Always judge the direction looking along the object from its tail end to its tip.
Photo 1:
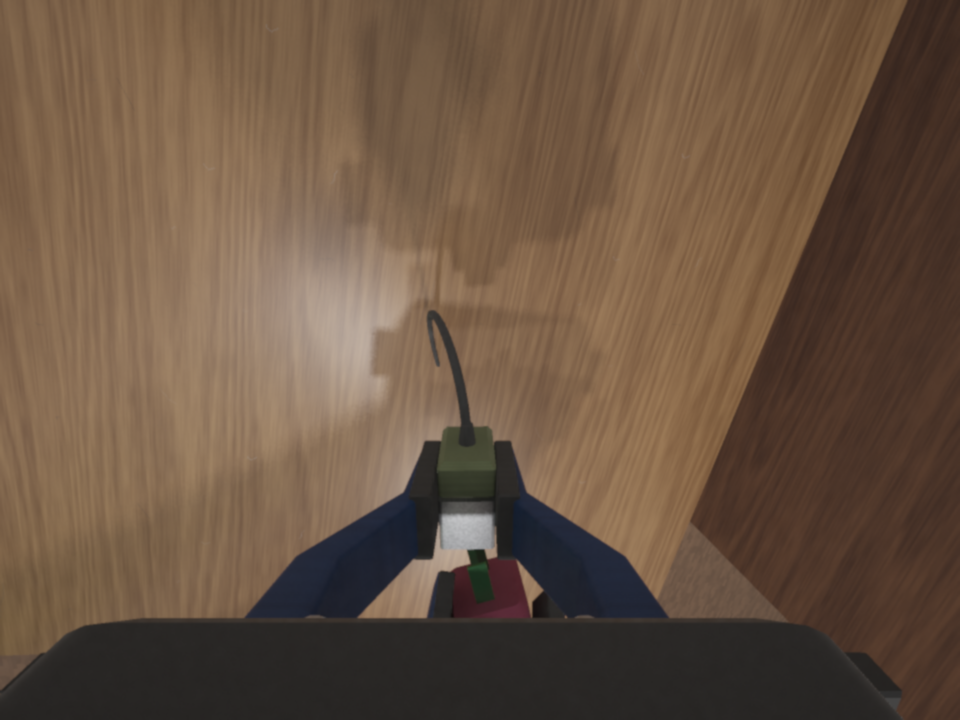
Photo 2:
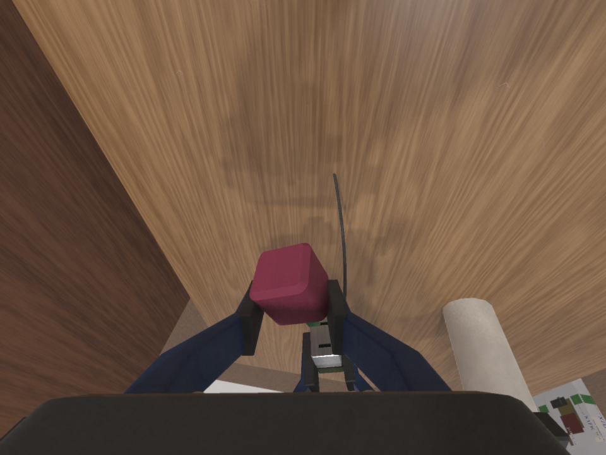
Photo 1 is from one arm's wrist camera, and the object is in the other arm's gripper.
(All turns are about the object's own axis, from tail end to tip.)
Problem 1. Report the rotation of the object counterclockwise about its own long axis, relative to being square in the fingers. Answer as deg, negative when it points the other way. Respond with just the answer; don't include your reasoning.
-6
